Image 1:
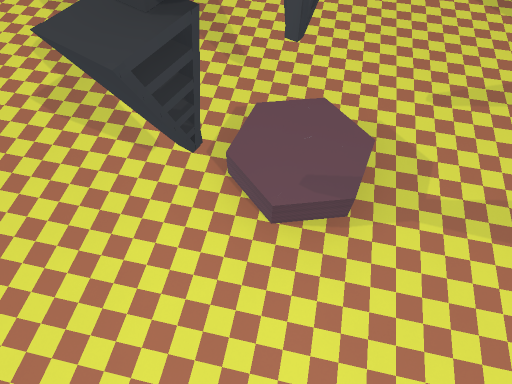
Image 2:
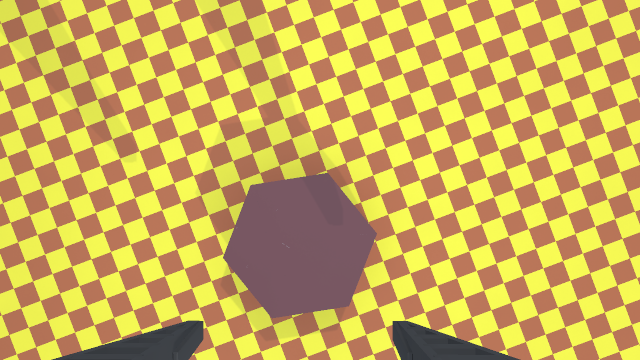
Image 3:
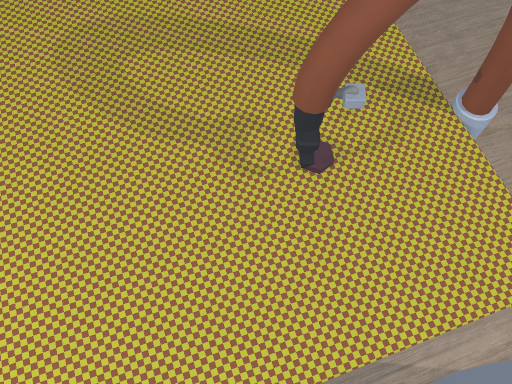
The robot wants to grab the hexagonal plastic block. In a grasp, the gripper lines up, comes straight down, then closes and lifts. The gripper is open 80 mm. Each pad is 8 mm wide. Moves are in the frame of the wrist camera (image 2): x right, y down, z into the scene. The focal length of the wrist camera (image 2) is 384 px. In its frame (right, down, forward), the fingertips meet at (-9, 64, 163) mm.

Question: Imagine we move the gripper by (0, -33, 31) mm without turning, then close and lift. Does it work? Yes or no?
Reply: Yes

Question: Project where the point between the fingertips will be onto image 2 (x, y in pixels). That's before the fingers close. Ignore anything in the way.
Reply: (301, 241)

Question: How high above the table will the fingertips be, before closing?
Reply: 11 mm
